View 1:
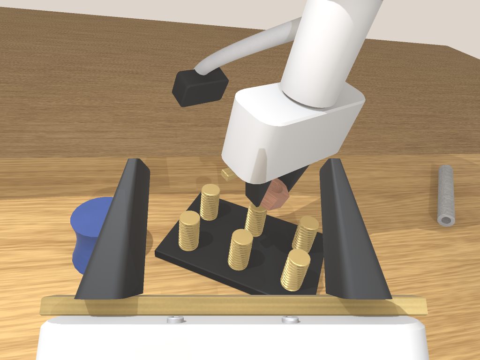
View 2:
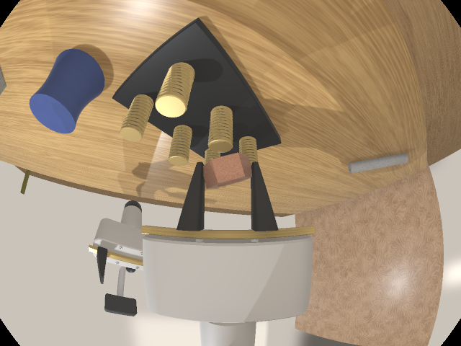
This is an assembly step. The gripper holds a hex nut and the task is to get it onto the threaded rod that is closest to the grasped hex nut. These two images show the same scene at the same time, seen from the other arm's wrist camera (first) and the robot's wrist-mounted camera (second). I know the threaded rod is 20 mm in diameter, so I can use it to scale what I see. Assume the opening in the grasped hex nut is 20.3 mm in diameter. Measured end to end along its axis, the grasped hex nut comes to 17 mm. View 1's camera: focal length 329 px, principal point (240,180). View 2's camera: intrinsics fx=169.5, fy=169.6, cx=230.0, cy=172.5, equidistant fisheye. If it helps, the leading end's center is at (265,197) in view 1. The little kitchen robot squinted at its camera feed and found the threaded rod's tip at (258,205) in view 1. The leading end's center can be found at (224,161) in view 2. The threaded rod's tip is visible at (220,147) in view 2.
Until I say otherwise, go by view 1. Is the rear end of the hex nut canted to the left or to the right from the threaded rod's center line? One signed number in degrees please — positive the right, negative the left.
20.4
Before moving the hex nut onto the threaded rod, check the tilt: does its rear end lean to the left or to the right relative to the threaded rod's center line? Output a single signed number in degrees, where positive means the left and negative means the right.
-20.4
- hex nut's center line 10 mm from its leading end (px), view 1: (270,190)
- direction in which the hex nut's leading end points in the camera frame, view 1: [-0.47, 0.70, 0.54]
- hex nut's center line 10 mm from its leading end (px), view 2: (228,173)
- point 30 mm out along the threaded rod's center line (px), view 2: (219,183)
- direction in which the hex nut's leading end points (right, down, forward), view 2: [-0.26, -0.95, 0.15]
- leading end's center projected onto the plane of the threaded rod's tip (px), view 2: (225,149)
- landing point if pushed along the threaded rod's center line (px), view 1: (263,205)
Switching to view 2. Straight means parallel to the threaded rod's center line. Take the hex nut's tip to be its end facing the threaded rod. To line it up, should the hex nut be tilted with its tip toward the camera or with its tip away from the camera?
Tilt it 13.3° with its tip away from the camera.
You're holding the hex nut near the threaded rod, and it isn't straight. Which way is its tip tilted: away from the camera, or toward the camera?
toward
